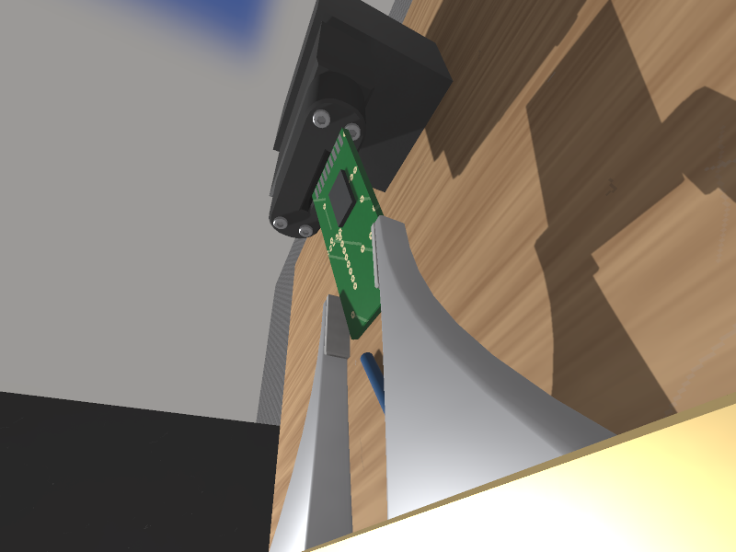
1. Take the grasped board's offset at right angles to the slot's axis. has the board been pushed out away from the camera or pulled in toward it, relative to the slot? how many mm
pulled in toward the camera, 11.1 mm

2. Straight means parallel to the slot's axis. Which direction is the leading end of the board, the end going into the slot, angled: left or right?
left

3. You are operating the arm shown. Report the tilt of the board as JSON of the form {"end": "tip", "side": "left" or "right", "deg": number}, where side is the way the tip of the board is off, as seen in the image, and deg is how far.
{"end": "tip", "side": "left", "deg": 14}

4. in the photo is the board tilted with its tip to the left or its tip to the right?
left

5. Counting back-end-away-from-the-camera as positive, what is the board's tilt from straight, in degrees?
4 degrees

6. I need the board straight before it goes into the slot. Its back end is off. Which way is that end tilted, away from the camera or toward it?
Away from the camera.

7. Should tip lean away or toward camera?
away

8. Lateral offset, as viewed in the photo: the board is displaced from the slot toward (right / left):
Right

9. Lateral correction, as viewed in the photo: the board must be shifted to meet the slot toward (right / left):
Left

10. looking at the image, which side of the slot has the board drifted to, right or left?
right
